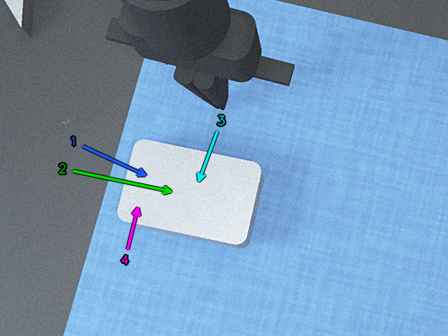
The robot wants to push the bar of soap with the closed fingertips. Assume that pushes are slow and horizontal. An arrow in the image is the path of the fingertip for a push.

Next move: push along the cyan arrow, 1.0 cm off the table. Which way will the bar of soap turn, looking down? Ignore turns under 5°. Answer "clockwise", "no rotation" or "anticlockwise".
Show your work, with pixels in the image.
The push goes from [217, 131] to [199, 180].
In the image, it goes mostly down.
The center of mass is at [192, 194].
The push's line passes through the center of mass.
Pushing down, through the center of mass, slides it with almost no turn.
Answer: no rotation
